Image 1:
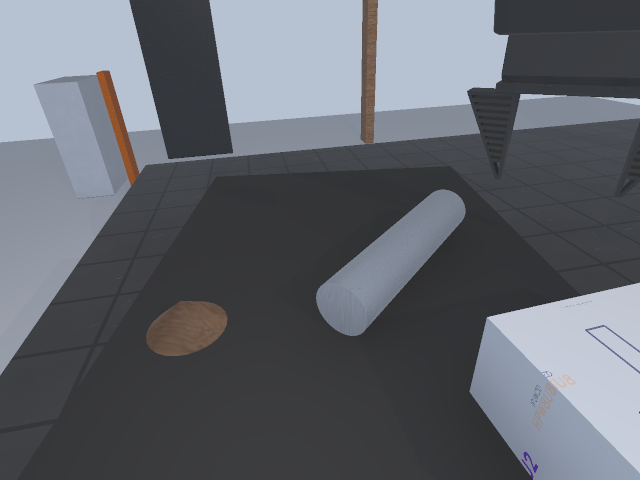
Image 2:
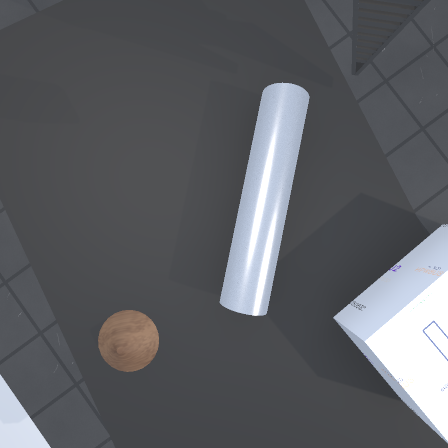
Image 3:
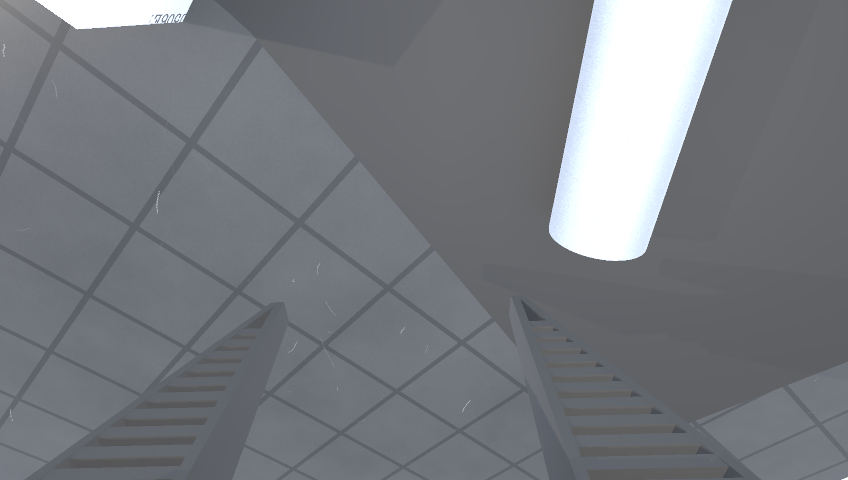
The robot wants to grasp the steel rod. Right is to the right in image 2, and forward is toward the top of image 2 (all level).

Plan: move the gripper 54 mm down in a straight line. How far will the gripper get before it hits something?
About 46 mm
